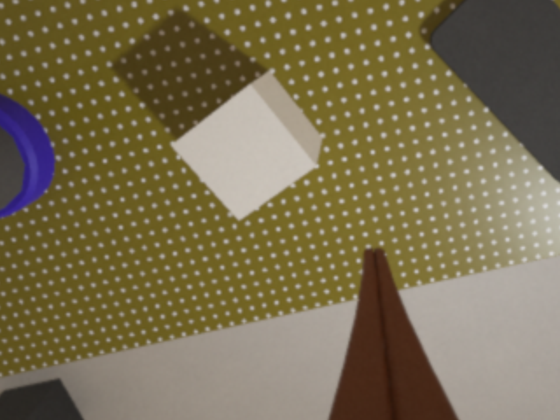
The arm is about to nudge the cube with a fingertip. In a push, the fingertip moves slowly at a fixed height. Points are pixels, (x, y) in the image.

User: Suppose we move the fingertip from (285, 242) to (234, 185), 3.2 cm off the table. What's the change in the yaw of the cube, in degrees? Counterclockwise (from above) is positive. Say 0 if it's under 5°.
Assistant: -18
